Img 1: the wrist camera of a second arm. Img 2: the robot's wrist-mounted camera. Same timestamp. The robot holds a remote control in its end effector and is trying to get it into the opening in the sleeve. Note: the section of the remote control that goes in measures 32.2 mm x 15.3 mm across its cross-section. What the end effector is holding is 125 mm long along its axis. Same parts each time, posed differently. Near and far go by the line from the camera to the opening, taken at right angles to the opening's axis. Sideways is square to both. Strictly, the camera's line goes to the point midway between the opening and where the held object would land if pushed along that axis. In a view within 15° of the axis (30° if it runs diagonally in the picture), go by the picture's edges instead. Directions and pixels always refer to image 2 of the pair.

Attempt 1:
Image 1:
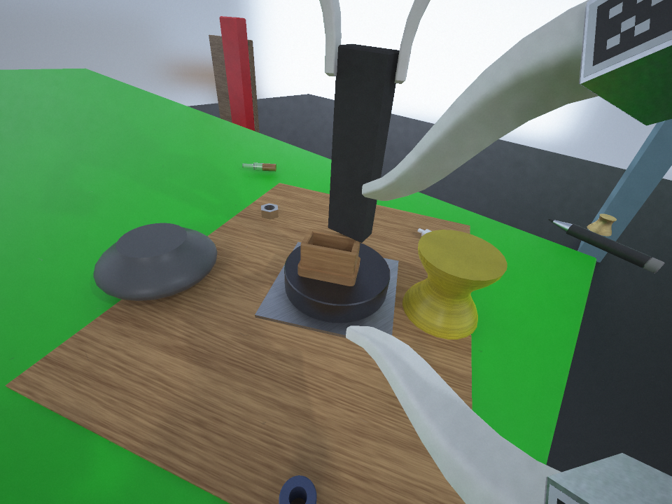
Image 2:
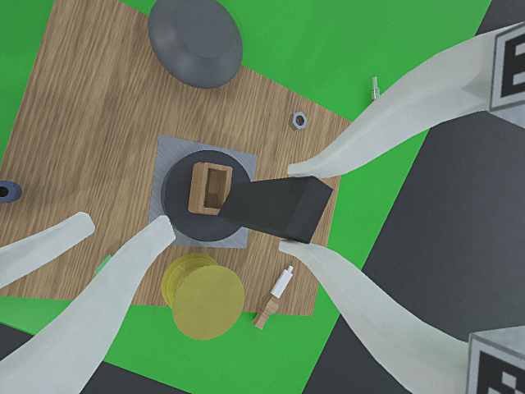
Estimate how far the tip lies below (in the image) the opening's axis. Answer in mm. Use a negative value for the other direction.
12.5
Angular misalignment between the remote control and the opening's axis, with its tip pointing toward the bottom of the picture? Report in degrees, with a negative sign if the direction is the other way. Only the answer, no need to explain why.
0
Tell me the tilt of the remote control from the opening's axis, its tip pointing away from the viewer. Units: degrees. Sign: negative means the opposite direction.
3
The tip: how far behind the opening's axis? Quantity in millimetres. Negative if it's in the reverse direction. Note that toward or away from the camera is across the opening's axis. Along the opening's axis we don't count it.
15.3
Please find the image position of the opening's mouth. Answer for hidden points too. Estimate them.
(216, 188)

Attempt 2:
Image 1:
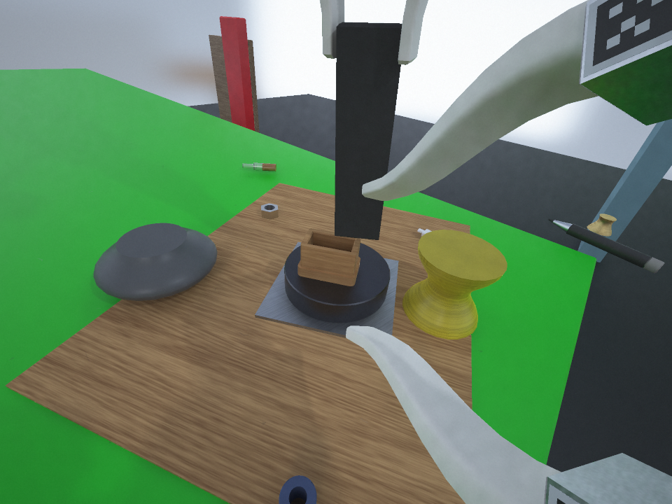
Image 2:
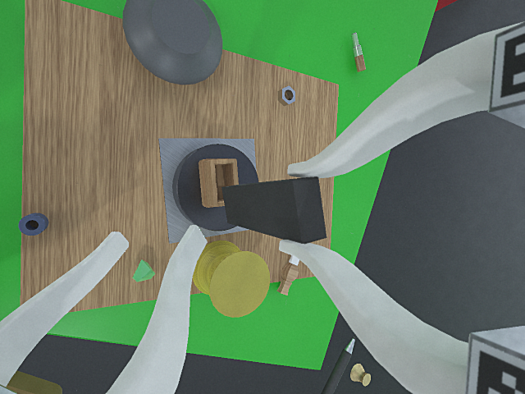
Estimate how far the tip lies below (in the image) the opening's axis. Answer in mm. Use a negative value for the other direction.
18.6
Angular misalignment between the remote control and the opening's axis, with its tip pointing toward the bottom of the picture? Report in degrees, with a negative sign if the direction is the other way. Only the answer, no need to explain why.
2
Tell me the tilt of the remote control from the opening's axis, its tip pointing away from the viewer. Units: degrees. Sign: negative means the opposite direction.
5
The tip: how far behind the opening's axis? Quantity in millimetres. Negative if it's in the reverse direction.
3.5
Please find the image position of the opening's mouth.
(225, 182)

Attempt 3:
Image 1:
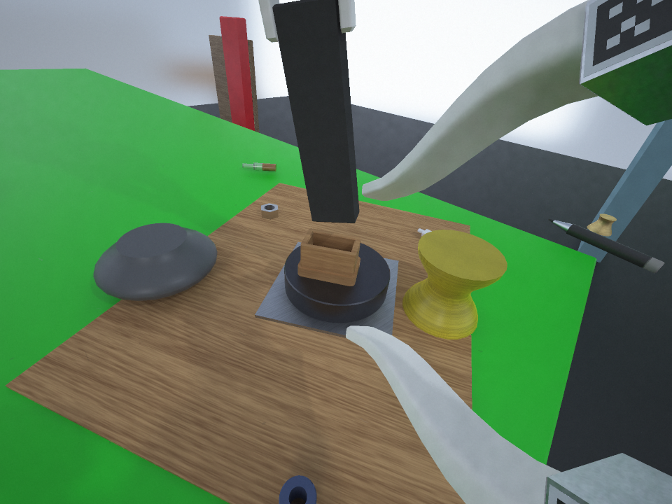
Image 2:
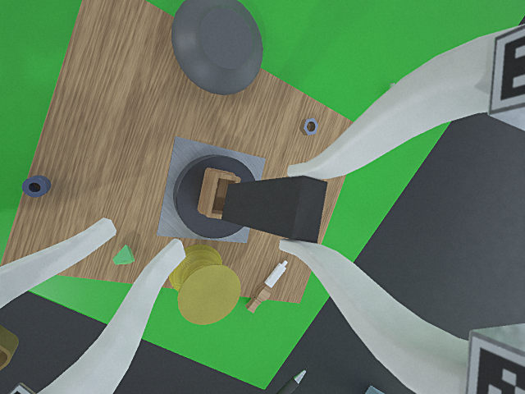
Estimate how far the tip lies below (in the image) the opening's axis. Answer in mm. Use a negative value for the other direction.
1.0
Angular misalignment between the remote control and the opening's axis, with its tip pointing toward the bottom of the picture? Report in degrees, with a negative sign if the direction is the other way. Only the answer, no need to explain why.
8
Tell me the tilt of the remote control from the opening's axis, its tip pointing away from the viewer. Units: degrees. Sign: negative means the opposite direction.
7
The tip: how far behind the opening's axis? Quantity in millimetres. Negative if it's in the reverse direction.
2.1
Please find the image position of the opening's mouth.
(224, 197)

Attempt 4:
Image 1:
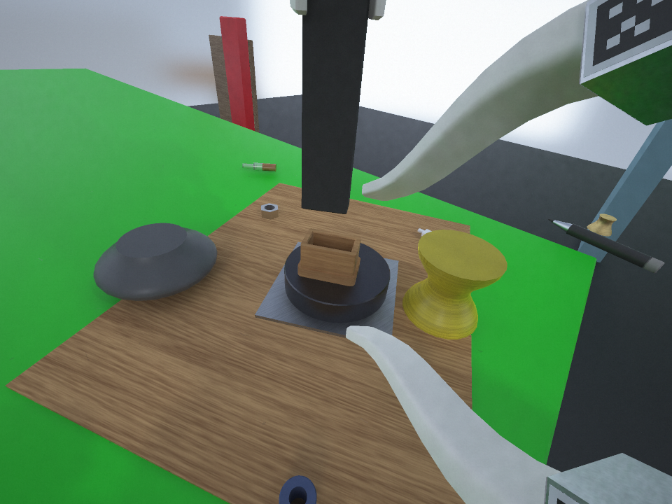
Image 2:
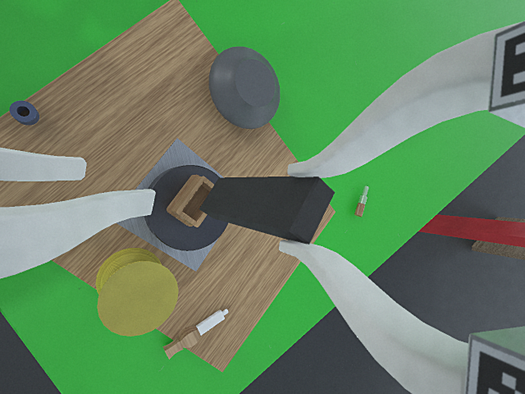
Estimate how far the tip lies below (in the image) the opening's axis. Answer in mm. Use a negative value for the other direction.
-5.4
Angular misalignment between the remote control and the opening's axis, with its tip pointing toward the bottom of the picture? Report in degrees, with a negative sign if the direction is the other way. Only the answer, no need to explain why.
0
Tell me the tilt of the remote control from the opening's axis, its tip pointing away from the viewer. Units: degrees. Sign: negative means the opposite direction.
-1
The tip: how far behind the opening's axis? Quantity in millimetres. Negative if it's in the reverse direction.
3.1
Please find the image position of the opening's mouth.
(200, 201)

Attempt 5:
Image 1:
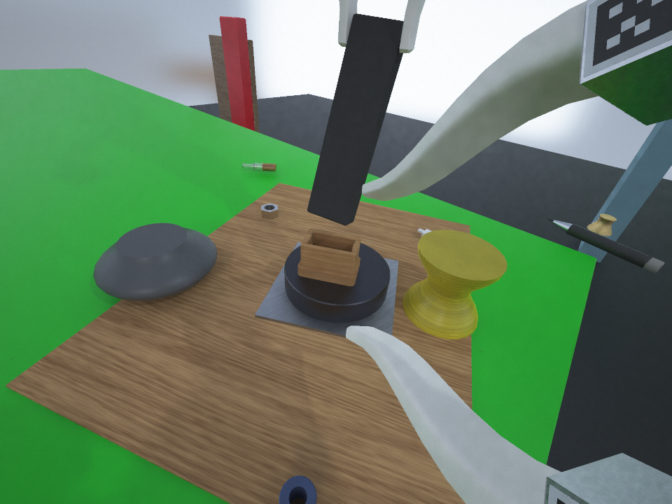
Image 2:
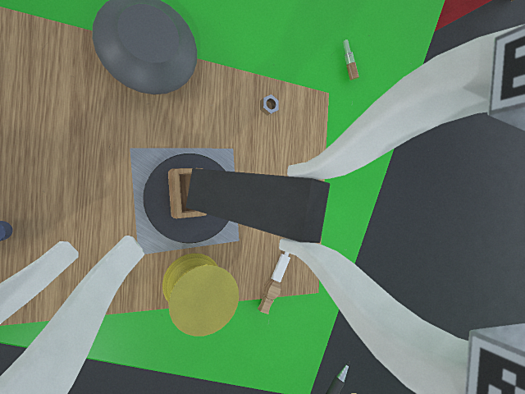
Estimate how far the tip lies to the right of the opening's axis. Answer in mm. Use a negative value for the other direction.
1.3
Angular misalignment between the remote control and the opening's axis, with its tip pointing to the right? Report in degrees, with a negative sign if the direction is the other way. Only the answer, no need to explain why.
-17
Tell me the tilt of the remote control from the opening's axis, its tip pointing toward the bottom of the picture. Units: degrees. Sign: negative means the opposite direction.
-6
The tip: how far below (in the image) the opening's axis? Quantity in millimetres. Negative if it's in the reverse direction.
-2.8
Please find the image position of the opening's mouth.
(190, 192)

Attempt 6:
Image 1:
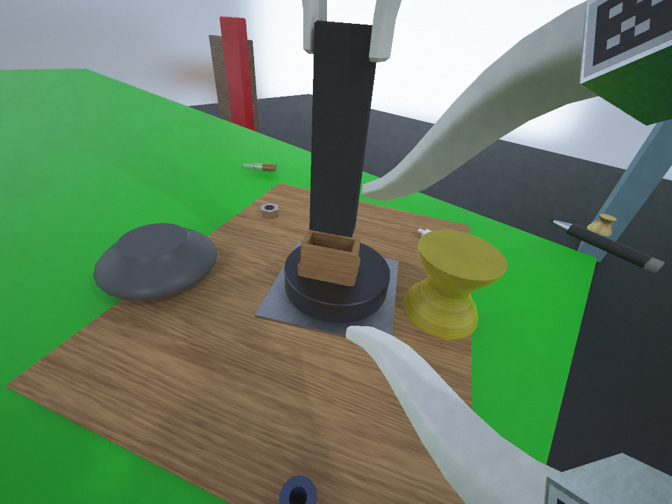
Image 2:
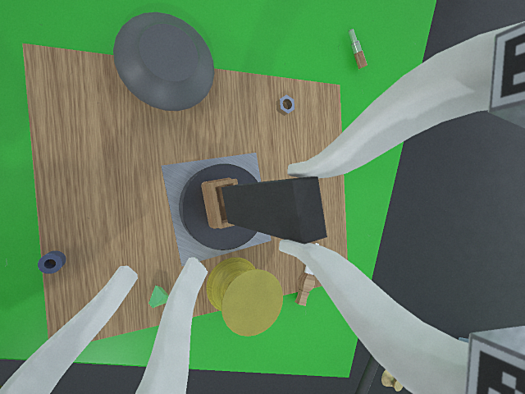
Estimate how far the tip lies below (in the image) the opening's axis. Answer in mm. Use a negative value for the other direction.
-0.2
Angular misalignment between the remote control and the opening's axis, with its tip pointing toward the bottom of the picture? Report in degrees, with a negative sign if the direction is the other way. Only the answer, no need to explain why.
0
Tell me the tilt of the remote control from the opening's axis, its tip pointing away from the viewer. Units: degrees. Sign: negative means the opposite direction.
0
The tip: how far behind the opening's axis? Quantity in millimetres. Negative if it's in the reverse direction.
0.7
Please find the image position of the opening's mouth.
(228, 203)
